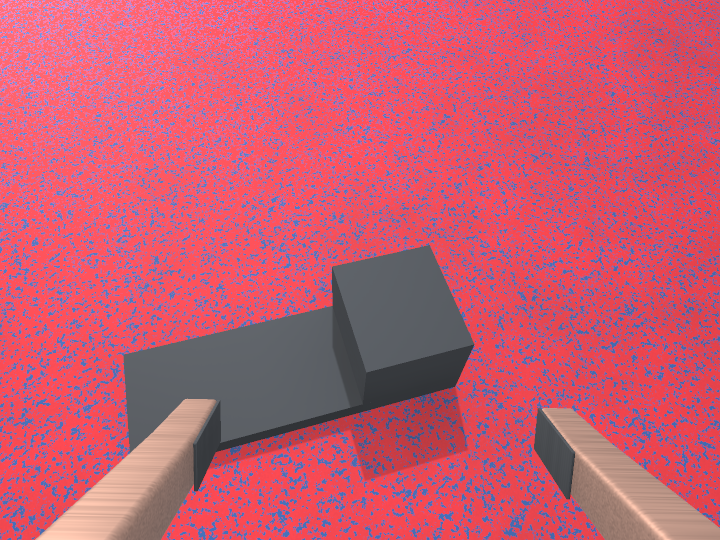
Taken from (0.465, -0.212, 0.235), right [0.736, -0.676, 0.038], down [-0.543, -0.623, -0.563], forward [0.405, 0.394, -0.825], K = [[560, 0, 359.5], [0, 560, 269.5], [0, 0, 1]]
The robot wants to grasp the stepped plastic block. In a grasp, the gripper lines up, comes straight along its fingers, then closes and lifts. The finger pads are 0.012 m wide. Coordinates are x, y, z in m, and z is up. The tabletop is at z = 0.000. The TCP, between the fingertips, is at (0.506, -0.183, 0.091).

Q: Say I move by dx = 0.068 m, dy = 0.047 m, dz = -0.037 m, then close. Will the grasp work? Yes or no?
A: No

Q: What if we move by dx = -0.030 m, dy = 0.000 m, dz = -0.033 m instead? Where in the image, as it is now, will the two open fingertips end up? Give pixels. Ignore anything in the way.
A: (154, 526) and (440, 532)

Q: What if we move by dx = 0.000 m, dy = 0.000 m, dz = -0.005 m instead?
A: (224, 427) and (529, 434)

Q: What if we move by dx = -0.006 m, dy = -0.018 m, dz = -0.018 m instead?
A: (251, 506) and (555, 512)

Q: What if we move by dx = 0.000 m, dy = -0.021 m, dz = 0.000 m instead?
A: (270, 482) and (602, 490)

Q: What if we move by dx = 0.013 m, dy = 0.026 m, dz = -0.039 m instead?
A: (227, 380) and (466, 387)

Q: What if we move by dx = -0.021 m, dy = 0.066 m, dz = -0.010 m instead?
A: (46, 319) and (316, 327)
